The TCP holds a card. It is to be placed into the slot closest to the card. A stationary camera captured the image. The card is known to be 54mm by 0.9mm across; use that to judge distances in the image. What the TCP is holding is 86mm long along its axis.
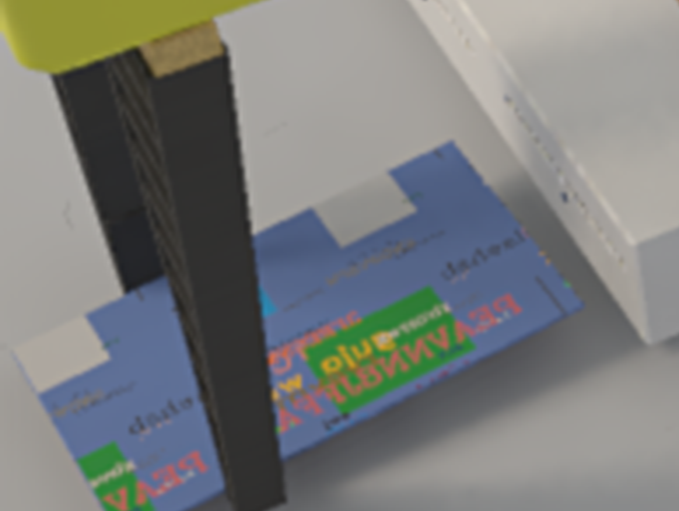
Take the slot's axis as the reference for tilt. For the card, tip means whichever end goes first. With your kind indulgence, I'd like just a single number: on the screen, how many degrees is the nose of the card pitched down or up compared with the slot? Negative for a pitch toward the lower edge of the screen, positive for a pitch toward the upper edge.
+4°

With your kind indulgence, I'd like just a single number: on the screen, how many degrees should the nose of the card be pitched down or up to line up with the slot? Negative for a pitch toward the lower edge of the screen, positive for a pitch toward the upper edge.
-4°

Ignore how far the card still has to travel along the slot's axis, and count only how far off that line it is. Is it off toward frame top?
No

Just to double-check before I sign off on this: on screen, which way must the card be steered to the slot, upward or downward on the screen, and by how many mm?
Upward, 4 mm
